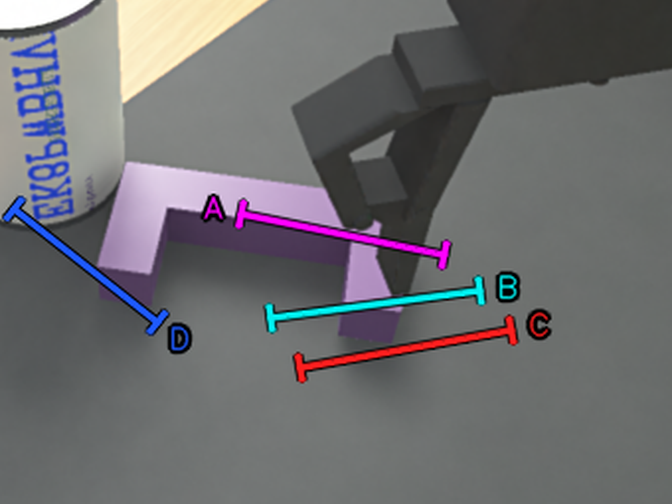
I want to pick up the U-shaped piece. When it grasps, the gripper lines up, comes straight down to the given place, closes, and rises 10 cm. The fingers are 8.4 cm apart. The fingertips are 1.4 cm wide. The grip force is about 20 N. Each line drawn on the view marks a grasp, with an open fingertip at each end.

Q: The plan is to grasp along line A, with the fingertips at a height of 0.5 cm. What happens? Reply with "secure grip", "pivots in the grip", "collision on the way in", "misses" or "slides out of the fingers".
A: collision on the way in
